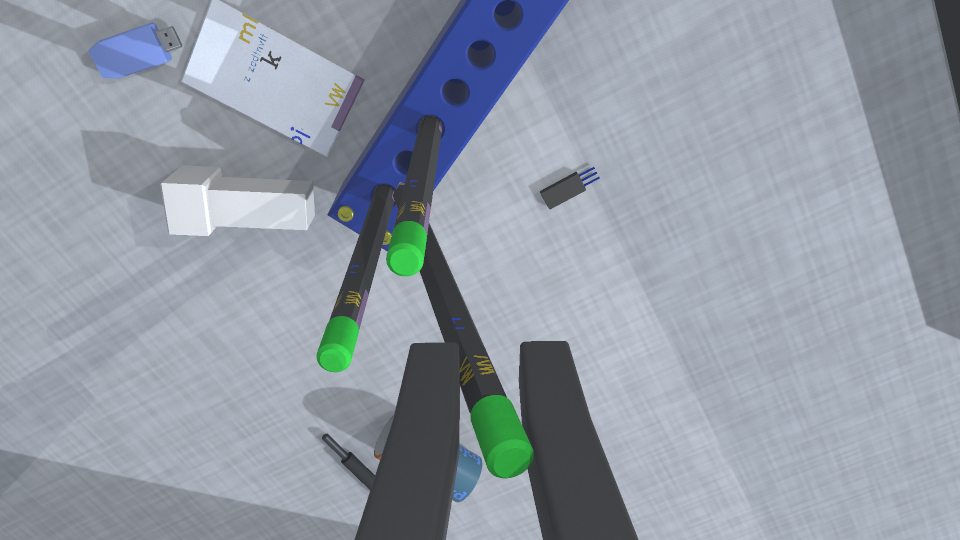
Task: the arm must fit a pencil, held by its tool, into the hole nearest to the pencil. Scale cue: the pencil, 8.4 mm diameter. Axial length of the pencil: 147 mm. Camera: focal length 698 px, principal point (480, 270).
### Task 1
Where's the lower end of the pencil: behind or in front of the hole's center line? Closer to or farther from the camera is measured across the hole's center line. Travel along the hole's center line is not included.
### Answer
behind
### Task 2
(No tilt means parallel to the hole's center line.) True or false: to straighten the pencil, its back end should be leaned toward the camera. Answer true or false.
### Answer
false
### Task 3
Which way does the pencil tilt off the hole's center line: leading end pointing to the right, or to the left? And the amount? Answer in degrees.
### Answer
left, 12°
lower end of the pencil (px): (400, 183)
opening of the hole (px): (406, 163)
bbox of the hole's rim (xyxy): [394, 151, 419, 175]
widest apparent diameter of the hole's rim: 25 px
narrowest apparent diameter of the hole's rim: 24 px
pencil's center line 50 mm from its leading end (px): (422, 238)
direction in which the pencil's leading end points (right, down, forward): [-0.23, -0.43, 0.87]
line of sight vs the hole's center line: 19°
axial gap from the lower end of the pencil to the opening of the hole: 15.7 mm
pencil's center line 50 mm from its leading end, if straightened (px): (384, 242)
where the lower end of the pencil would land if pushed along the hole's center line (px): (404, 169)
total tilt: 13°
